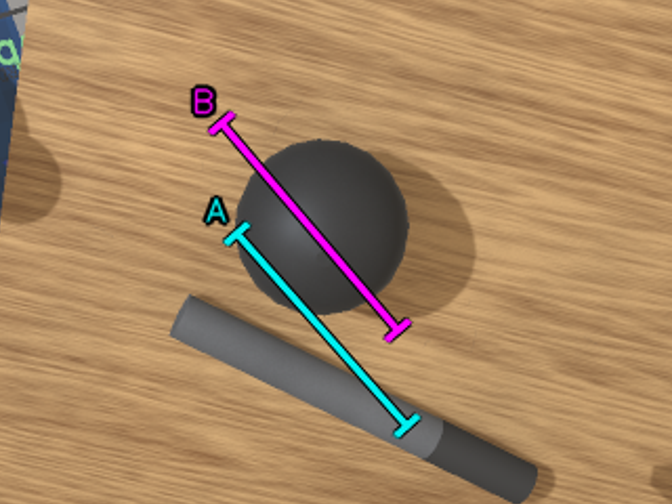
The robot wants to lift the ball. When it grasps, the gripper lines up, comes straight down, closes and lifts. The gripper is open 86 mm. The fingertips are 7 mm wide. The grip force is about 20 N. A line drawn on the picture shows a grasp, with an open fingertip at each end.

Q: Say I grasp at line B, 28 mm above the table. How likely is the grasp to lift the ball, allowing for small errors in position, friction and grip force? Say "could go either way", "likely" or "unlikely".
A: likely
